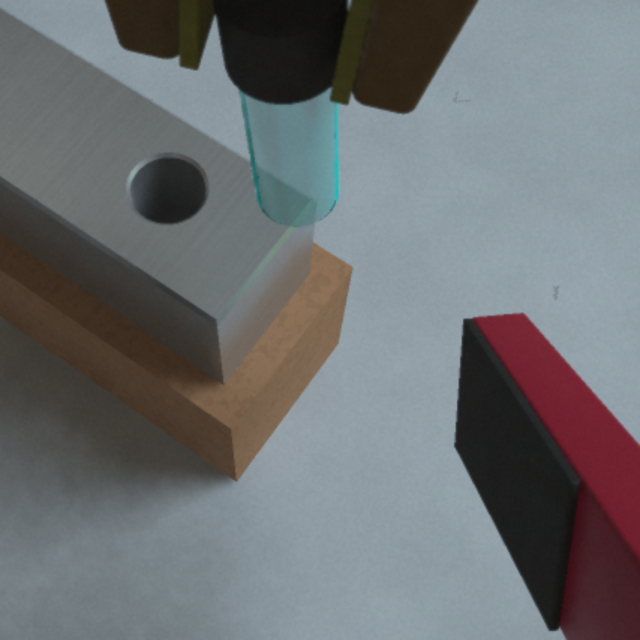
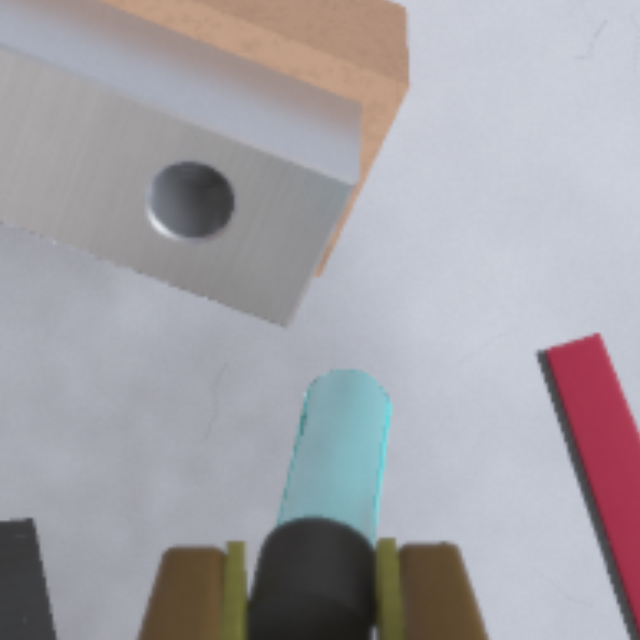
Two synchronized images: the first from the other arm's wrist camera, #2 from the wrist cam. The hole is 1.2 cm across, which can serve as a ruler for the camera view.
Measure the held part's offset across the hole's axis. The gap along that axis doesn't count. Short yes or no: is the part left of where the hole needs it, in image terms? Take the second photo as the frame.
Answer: No
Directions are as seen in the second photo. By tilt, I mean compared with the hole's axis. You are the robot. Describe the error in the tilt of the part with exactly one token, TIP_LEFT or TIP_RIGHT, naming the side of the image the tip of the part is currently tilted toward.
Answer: TIP_RIGHT
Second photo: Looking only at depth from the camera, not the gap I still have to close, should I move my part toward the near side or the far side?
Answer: Toward the near side.
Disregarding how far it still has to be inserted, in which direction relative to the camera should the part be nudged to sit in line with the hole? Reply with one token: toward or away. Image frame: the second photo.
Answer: toward
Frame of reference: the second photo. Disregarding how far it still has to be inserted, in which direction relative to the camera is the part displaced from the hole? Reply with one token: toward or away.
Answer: away
